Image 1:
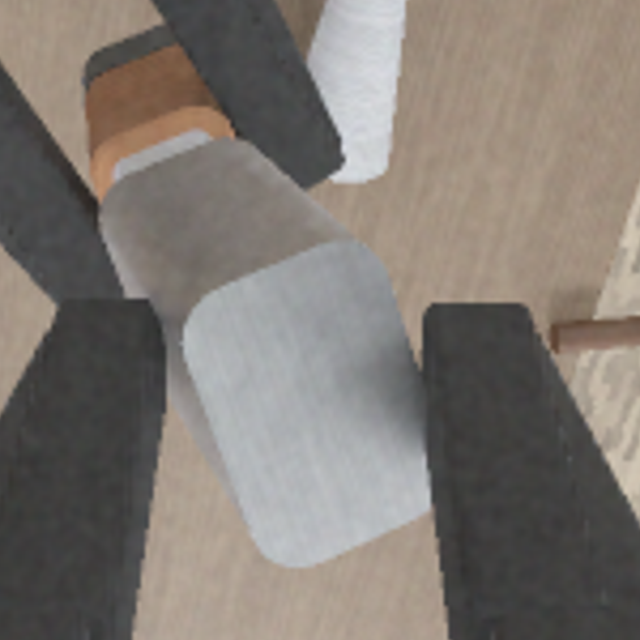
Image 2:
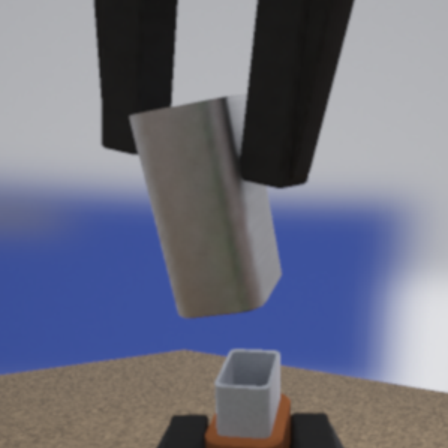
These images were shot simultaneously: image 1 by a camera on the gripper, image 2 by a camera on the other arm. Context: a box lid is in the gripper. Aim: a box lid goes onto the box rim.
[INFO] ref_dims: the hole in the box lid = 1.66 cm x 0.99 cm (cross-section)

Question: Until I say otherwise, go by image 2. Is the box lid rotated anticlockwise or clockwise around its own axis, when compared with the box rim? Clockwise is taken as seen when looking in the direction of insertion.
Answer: clockwise
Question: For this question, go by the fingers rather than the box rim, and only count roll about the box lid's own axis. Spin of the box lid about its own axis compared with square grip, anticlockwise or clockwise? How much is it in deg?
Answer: 19 deg anticlockwise
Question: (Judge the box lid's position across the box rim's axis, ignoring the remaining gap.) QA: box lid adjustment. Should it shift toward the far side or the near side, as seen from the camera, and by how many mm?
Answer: Far side, 3.8 mm
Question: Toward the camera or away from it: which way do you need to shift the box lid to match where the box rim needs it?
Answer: Away
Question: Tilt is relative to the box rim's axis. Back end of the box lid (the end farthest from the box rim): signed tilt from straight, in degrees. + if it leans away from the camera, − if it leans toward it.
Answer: 2°
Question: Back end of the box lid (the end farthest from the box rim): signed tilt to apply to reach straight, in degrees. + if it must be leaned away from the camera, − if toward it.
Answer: -2°
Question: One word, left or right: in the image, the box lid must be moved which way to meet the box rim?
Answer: right
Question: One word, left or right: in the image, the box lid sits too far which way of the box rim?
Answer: left
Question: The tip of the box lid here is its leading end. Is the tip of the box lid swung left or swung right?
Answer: It's swung right.
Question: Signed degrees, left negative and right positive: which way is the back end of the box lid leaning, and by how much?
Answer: -10°
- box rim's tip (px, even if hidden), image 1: (198, 258)
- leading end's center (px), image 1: (212, 273)
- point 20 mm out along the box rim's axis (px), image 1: (219, 353)
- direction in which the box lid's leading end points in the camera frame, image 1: [-0.30, -0.25, 0.92]
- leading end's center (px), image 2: (232, 294)
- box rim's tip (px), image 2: (248, 367)
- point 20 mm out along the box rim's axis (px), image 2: (246, 255)
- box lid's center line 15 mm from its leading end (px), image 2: (213, 199)
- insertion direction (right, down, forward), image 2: [0.01, 0.90, 0.43]
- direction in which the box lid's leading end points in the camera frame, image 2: [0.18, 0.90, 0.40]
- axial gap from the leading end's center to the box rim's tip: 14.8 mm
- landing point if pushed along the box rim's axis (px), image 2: (235, 377)
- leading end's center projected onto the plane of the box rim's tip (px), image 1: (197, 210)
